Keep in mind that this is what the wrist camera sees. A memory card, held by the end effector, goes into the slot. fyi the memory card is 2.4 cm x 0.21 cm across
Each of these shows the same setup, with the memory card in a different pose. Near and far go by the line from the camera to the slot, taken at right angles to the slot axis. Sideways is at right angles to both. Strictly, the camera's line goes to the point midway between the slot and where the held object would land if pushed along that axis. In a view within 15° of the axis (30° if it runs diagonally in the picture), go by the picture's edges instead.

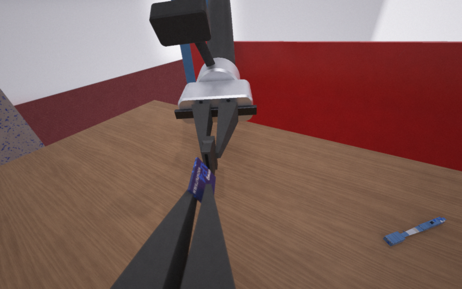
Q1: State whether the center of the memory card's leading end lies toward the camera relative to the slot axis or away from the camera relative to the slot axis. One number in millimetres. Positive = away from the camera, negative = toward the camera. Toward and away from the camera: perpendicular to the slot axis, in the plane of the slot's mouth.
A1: -7.1

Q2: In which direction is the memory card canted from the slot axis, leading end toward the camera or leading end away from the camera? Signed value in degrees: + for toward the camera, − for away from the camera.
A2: +4

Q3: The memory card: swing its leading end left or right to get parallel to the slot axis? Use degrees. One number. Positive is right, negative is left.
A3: +1

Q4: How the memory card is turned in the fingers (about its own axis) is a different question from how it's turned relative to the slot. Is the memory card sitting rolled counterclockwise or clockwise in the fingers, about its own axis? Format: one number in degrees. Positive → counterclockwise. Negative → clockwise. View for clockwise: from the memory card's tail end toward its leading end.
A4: +28
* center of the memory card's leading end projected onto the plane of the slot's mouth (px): x=207, y=159
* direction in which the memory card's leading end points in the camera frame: [0.00, -0.56, 0.83]
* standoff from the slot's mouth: 11.6 mm

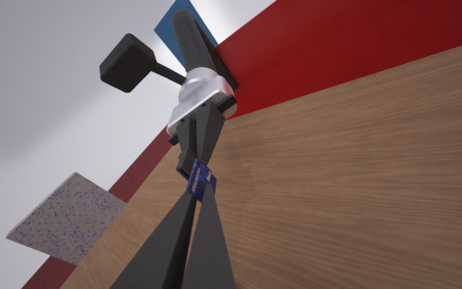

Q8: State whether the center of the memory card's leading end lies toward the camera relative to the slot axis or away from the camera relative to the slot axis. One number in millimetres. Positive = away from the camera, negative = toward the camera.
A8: -14.3

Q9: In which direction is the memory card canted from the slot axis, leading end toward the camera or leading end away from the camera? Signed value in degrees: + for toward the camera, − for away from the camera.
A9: 0

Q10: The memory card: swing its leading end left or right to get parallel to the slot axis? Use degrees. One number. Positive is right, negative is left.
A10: 0

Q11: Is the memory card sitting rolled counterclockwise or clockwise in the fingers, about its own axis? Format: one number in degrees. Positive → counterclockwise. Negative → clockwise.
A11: +31
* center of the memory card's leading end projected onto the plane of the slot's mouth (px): x=206, y=168
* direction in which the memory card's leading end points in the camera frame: [0.02, -0.49, 0.87]
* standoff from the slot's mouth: 0.8 mm

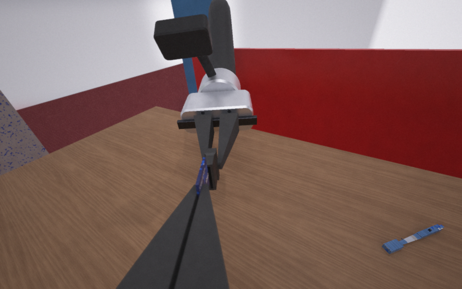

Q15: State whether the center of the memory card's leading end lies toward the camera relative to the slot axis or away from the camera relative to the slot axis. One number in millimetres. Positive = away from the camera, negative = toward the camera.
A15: -16.2

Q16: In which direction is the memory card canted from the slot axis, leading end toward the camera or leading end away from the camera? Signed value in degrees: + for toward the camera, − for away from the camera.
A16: -3

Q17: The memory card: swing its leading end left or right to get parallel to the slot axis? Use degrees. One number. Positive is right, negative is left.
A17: -1

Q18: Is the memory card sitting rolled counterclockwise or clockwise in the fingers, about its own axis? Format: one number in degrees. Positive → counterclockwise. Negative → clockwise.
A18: 0
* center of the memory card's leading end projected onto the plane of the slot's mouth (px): x=208, y=162
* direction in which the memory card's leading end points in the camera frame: [0.01, -0.44, 0.90]
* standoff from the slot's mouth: 11.5 mm

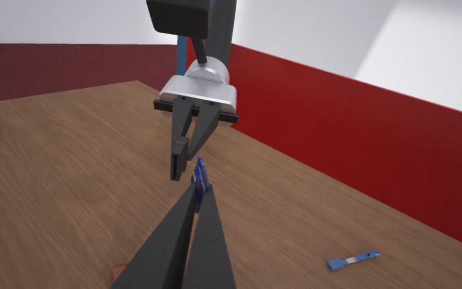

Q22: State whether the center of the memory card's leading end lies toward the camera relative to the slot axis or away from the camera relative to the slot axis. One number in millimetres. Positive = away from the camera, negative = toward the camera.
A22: -10.9

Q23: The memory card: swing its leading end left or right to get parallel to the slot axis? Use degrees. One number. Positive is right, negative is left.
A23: +17

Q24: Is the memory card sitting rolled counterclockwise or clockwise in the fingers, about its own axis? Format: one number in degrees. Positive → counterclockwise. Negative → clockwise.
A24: -26
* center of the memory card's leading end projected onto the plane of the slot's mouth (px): x=197, y=163
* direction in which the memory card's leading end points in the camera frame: [-0.28, -0.53, 0.80]
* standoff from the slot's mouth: 6.6 mm

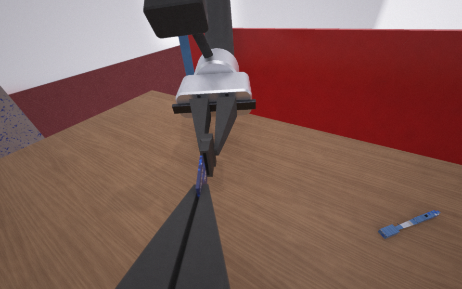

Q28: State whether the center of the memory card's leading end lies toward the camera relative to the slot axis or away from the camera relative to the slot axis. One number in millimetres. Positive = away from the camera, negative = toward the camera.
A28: -6.4

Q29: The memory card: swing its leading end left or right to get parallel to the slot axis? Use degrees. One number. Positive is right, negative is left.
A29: +4

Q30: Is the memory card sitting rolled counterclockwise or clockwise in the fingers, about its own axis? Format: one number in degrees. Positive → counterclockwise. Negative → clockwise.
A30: +1
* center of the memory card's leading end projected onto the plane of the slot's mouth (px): x=205, y=158
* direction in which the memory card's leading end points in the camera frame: [-0.06, -0.56, 0.83]
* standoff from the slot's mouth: 11.9 mm

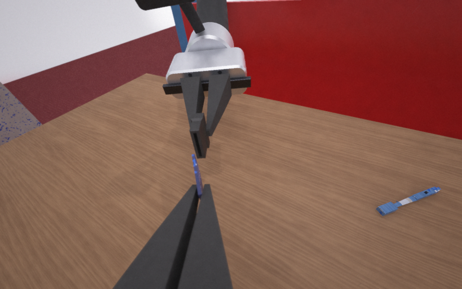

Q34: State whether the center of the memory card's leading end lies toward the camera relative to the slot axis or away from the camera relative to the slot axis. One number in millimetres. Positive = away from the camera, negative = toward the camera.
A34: +3.8

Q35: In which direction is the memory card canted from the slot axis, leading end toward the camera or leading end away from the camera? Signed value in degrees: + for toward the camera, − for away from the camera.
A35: +5

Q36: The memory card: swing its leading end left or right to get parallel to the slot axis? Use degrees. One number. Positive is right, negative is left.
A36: +17

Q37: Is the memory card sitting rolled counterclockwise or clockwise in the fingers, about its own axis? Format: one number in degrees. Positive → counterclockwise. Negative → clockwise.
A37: -1
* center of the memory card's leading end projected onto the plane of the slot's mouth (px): x=199, y=149
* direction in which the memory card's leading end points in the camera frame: [-0.26, -0.72, 0.64]
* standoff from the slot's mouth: 17.1 mm
